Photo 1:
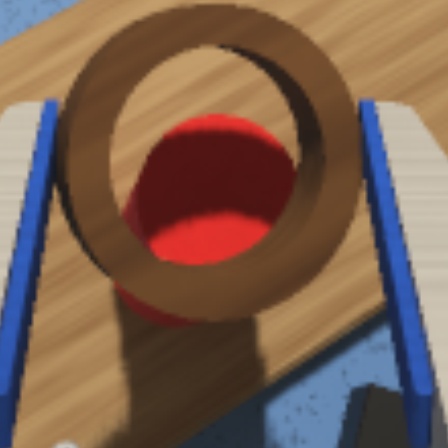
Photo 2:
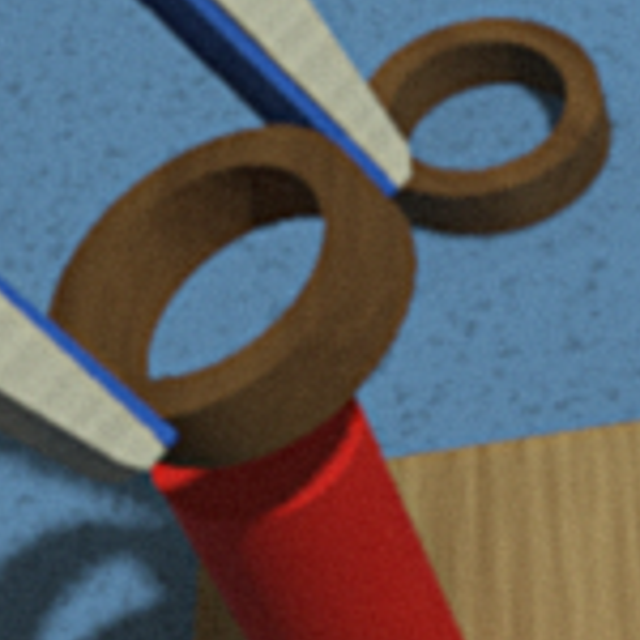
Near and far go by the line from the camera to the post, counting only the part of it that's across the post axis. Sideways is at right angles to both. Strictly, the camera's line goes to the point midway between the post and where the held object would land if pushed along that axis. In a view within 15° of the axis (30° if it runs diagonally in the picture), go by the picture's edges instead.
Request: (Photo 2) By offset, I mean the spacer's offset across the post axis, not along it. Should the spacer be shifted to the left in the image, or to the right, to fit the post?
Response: It should be shifted to the left.

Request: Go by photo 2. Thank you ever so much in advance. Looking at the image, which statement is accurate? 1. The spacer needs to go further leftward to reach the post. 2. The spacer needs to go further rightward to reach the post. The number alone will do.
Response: 1

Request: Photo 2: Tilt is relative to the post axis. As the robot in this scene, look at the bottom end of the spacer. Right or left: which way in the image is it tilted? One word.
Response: right

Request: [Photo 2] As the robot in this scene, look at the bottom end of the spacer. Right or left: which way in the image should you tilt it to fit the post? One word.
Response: left

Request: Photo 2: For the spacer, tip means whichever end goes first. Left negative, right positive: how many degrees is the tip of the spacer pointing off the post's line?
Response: 15°
